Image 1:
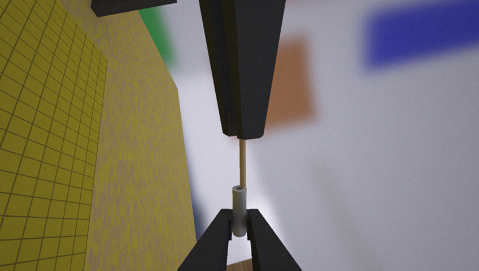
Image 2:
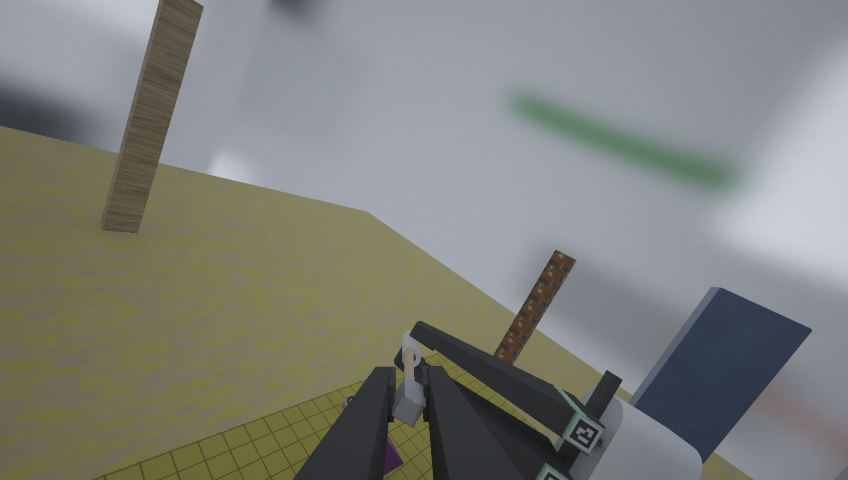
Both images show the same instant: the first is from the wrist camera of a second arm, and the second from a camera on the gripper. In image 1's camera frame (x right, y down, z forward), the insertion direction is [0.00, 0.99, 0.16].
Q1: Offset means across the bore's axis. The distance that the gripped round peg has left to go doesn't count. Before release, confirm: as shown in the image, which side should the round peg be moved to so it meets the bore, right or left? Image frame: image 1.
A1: Left
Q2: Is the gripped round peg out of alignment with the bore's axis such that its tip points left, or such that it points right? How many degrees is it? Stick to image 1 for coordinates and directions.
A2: Right, 0.7°
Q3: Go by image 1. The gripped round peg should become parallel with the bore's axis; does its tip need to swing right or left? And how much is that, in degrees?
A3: Left, 0.7°
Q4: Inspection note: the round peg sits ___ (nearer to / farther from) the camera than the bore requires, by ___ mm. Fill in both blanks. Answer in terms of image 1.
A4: Farther from, 3.2 mm
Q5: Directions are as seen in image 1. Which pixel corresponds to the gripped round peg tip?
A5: (243, 186)
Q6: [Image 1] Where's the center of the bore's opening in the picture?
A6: (239, 188)
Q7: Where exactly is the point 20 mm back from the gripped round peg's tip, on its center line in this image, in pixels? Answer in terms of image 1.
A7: (242, 161)
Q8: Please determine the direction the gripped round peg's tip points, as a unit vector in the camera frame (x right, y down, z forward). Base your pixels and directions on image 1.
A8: [0.01, 0.99, 0.14]
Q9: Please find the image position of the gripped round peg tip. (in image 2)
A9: (409, 351)
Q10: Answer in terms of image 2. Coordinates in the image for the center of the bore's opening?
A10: (411, 358)
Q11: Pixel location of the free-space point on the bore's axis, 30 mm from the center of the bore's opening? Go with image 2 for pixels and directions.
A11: (412, 380)
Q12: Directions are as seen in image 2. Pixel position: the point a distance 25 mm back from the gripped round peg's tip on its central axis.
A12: (409, 368)
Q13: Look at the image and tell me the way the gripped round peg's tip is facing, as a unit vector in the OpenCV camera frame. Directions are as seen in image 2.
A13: [-0.04, -0.01, 1.00]
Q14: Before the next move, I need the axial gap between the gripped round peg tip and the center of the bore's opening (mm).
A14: 0.2 mm
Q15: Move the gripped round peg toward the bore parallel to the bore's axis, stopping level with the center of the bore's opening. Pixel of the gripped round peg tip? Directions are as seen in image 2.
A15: (409, 351)
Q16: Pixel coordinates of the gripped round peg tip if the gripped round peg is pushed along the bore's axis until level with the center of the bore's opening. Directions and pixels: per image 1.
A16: (243, 186)
